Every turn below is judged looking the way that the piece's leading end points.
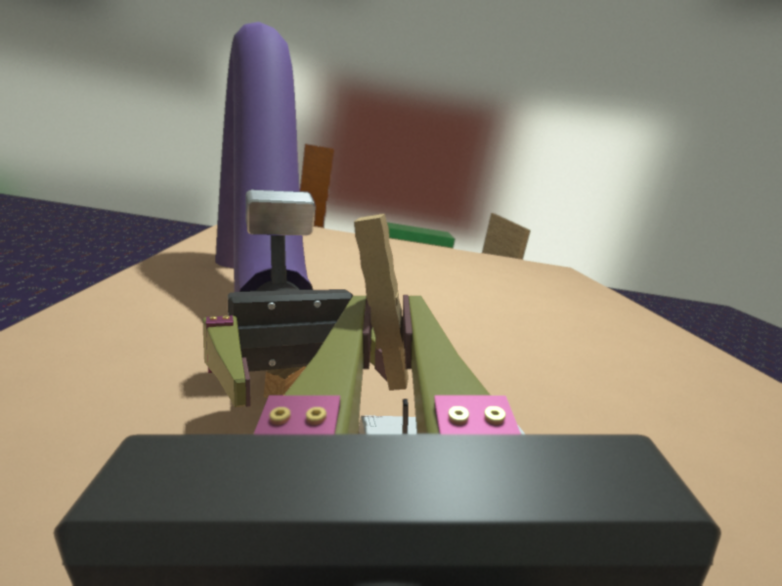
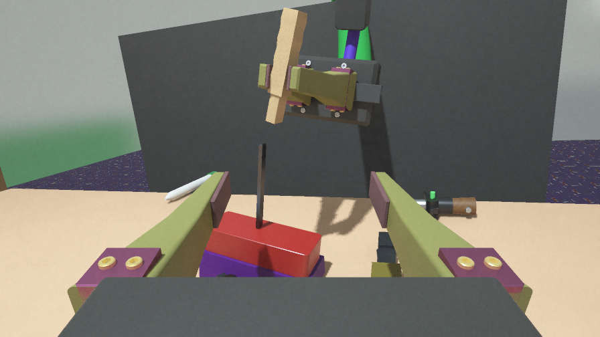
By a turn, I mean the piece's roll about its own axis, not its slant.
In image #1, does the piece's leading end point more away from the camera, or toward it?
away
